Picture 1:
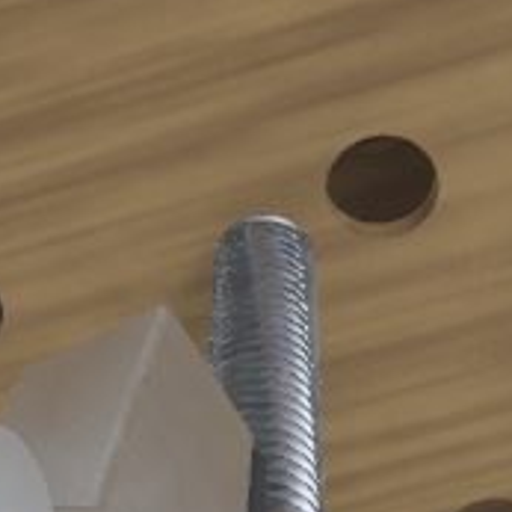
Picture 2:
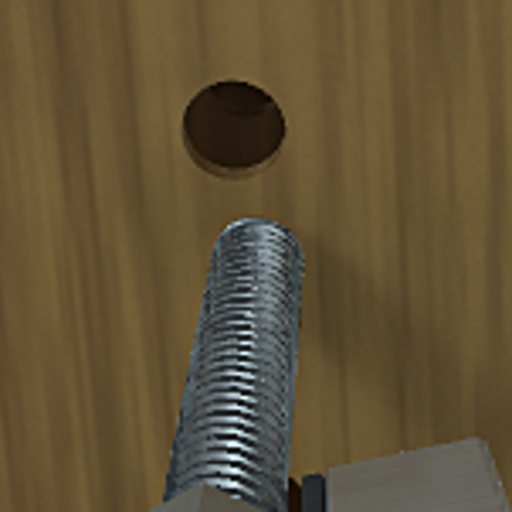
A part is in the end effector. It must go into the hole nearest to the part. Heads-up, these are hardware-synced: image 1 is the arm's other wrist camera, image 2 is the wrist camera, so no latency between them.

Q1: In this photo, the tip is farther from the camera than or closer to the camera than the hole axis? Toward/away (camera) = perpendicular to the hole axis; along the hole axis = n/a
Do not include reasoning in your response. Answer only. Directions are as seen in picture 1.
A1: farther
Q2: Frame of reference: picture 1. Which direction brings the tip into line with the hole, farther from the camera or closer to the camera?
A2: closer
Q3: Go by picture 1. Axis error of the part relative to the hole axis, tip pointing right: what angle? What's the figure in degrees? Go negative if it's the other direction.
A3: 3
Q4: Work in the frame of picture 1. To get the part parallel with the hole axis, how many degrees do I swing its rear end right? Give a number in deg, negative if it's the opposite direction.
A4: 3
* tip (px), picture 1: [265, 257]
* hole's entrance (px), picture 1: [382, 187]
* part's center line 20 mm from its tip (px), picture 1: [261, 395]
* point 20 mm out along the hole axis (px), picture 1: [413, 311]
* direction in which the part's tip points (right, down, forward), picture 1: [0.06, -0.31, 0.95]
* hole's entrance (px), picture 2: [233, 130]
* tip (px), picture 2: [258, 256]
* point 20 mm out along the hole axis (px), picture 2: [215, 224]
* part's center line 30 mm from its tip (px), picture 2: [229, 464]
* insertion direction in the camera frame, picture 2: [0.11, -0.26, 0.96]
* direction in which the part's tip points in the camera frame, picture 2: [0.12, -0.31, 0.94]
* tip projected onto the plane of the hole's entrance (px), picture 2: [259, 242]
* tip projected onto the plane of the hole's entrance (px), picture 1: [264, 240]
